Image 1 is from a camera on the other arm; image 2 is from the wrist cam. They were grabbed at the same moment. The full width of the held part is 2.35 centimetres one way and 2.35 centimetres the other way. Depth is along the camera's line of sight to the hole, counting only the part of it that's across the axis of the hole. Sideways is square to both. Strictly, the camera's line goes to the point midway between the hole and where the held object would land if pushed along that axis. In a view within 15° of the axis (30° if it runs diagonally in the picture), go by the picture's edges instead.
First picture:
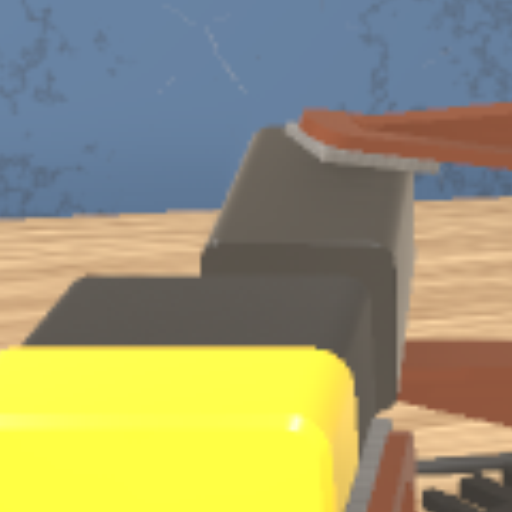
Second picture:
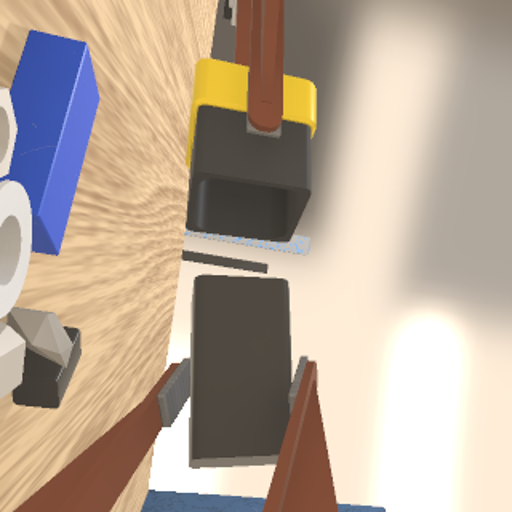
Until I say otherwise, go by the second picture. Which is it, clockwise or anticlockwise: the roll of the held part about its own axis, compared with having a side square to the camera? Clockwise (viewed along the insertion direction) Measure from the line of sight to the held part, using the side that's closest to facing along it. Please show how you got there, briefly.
Across its tip, its midline runs from [192, 290] to [282, 294]
Square to the camera, that would run from [192, 292] to [283, 292]
So it's rolled about 6° clockwise
Answer: clockwise

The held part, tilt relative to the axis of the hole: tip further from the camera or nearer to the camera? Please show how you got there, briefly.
If it were straight, the held part would be seen about 66° from end-on
It's seen about 69° from end-on
Its tail end leans 69 - 66 = 3° further from the camera, so its tip points nearer to the camera
Answer: nearer

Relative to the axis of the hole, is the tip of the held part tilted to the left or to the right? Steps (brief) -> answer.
Tip at [238, 292]
30 mm back along its center line: [239, 404]
If it were straight, that would be at [234, 402]
The difference has a component of 4.9 px to the right
At about 4.11 px/mm, that's 4.9 / 4.11 = 1.2 mm
Its tail end leans asin(1.2 / 30) = 2° that way, so its tip points to the left
Answer: left

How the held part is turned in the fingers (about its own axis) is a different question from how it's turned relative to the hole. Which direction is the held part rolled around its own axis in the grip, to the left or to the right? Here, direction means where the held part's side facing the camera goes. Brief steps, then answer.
Across its tip, its midline runs from [192, 290] to [282, 294]
Square in the fingers, that would run from [194, 296] to [282, 289]
So it's rolled about 20° to the right
Answer: right

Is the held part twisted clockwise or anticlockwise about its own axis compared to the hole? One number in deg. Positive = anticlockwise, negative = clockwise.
2

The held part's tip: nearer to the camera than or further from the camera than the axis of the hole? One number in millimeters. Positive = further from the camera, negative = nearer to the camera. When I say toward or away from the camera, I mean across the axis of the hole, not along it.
-3.2

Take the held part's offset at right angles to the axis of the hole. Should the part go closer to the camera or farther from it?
Farther
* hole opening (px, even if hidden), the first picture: [229, 413]
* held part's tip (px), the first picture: [300, 329]
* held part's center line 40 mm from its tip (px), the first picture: [332, 213]
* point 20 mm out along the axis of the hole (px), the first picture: [264, 340]
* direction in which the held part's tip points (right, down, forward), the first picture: [0.05, 0.41, -0.91]
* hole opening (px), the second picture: [246, 211]
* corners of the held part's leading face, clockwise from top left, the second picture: [194, 273], [290, 278], [275, 308], [190, 305]
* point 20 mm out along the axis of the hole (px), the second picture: [244, 273]
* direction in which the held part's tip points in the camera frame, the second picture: [-0.08, -0.95, 0.30]
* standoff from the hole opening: 27.1 mm
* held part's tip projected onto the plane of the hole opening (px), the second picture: [242, 204]
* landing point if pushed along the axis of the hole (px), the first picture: [258, 426]
